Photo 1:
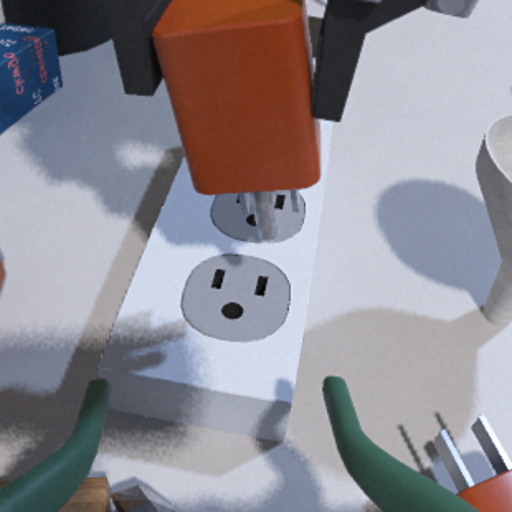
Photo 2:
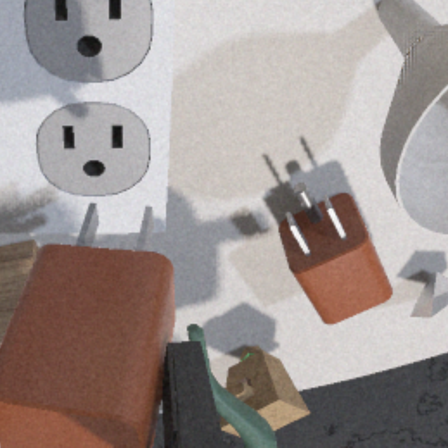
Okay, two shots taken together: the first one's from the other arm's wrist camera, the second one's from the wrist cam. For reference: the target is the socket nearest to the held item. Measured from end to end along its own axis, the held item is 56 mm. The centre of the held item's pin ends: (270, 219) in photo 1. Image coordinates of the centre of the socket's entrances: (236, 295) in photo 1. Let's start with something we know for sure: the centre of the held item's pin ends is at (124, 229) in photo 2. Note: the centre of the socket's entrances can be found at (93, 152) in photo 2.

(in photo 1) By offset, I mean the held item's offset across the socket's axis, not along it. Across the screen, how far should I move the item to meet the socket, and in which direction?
7.4 mm to the left
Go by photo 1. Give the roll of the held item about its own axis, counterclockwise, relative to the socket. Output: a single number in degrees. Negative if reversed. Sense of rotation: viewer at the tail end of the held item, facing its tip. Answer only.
5
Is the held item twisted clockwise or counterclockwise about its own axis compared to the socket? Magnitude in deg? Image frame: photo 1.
5 deg counterclockwise
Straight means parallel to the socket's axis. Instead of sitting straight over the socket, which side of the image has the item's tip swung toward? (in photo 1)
Right
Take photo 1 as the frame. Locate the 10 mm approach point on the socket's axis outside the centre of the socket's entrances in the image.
(237, 271)
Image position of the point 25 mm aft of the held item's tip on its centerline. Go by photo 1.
(255, 134)
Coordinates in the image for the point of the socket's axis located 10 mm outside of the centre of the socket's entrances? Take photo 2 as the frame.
(92, 176)
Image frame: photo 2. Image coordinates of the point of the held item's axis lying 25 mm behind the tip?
(101, 312)
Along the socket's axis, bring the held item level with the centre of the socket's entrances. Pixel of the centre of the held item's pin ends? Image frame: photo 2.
(121, 150)
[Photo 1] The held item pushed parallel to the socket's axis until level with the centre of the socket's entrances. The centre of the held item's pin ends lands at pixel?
(262, 298)
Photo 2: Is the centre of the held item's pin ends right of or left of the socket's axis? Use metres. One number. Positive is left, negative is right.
-0.0074
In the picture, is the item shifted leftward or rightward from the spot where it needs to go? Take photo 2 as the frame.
It's shifted rightward.
